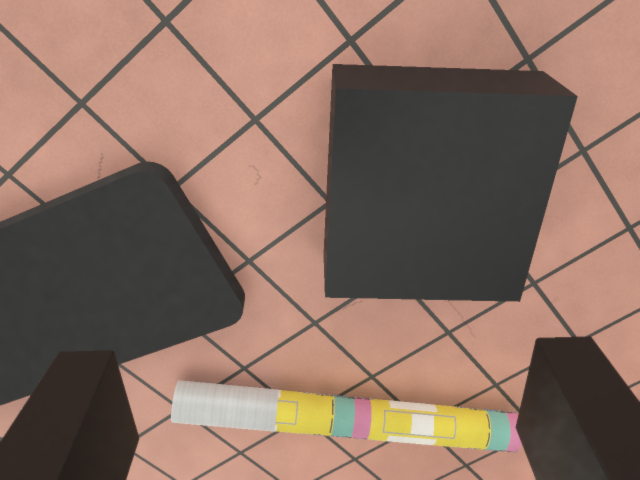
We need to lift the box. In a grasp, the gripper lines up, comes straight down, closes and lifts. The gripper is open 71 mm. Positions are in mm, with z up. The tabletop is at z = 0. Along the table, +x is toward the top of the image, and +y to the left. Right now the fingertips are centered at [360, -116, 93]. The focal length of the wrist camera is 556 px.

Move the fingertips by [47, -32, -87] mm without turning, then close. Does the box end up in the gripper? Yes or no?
No

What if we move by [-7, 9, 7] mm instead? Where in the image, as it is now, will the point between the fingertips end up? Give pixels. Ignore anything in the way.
[272, 451]

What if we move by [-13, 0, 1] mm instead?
[325, 444]
